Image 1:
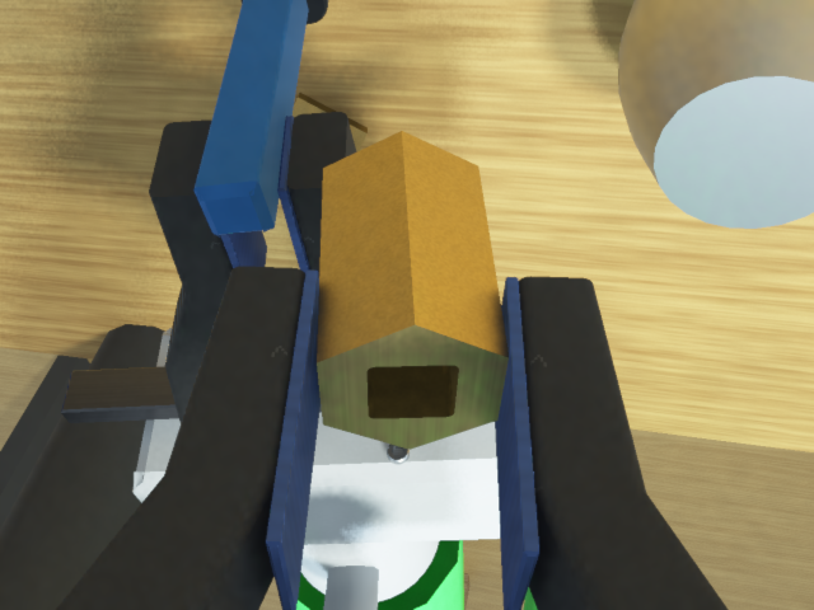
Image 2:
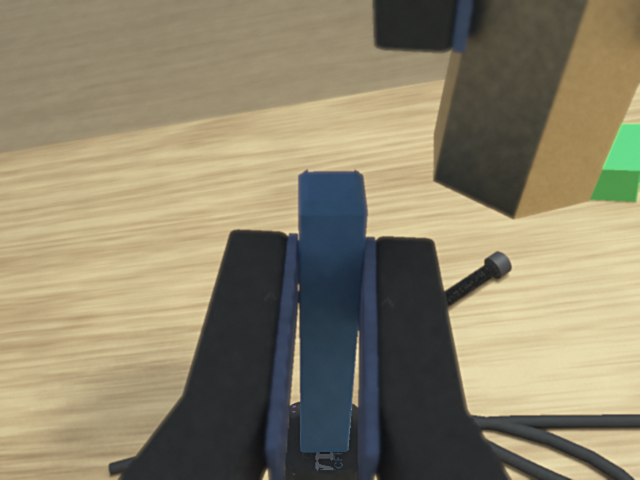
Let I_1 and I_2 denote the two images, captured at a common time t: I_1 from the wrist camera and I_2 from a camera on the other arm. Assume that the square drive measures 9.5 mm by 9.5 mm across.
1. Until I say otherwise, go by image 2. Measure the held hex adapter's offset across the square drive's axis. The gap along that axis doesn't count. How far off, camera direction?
6.8 mm too far from the camera.
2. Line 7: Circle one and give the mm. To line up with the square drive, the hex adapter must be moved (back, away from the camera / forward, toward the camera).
Forward, toward the camera, 6.8 mm
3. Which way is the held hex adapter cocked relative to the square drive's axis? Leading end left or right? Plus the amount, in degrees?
2.8 deg left
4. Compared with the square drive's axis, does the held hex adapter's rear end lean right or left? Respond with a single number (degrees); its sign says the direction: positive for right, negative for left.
2.8
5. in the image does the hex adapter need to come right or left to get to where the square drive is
left
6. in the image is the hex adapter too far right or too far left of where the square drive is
too far right
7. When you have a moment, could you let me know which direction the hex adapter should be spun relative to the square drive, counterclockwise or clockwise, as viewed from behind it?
Counterclockwise
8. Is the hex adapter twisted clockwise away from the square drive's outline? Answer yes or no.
Yes
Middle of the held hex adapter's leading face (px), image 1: [400, 199]
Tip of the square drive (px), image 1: [233, 215]
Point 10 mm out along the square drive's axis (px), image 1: [223, 266]
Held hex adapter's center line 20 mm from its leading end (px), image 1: [407, 309]
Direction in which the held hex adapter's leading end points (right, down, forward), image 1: [-0.04, -0.74, 0.67]
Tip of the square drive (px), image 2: [332, 185]
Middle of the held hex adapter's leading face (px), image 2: [506, 167]
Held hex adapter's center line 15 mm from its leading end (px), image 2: [536, 69]
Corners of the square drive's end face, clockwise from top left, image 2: [303, 168], [358, 168], [362, 203], [304, 203]
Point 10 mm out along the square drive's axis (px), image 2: [334, 123]
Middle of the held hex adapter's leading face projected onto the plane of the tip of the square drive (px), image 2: [503, 178]
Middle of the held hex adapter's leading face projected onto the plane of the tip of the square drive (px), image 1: [400, 190]
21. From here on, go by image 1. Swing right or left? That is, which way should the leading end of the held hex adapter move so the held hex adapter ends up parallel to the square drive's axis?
Right
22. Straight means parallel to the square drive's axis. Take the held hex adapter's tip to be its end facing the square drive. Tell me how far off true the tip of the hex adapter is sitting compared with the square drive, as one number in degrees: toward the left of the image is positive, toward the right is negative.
2.7°
